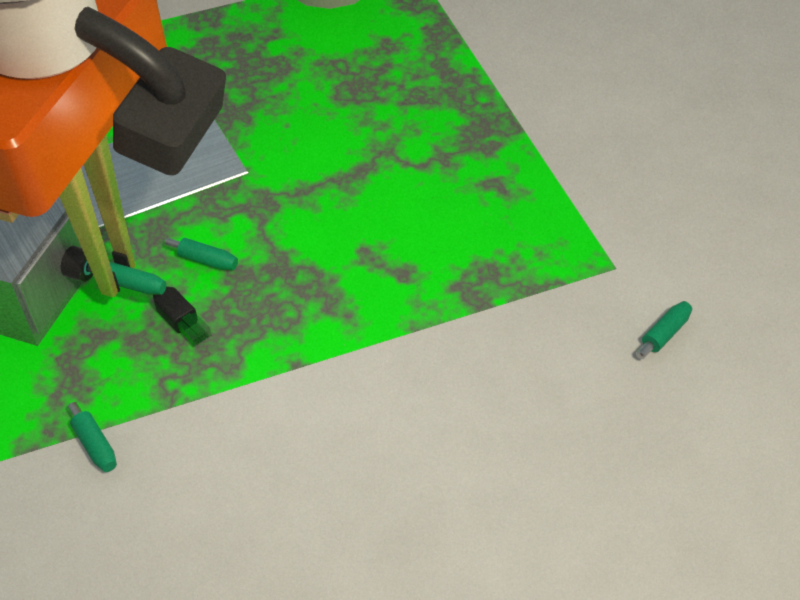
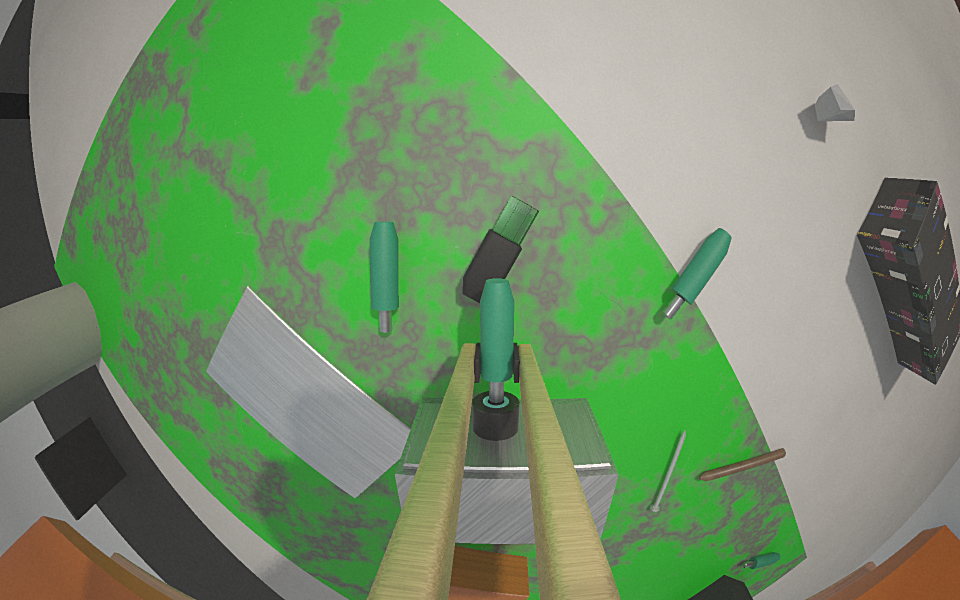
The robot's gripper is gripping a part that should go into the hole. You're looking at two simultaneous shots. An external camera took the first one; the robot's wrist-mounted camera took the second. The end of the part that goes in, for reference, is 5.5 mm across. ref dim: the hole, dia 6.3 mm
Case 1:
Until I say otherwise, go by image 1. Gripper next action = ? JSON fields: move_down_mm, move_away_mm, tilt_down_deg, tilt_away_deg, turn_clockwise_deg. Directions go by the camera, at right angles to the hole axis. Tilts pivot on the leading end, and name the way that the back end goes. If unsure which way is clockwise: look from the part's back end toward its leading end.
{"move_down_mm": -0.1, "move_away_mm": 0.1, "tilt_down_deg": 0, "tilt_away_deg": 0, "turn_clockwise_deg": 0}
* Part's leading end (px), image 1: (89, 266)
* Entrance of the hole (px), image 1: (88, 266)
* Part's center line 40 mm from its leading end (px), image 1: (153, 285)
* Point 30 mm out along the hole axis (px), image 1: (137, 280)
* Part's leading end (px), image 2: (496, 400)
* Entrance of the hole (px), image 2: (495, 401)
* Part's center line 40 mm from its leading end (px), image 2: (497, 297)
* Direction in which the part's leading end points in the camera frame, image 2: [0.01, 0.97, 0.26]
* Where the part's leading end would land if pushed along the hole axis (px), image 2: (496, 401)
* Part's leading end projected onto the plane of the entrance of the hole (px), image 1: (88, 266)
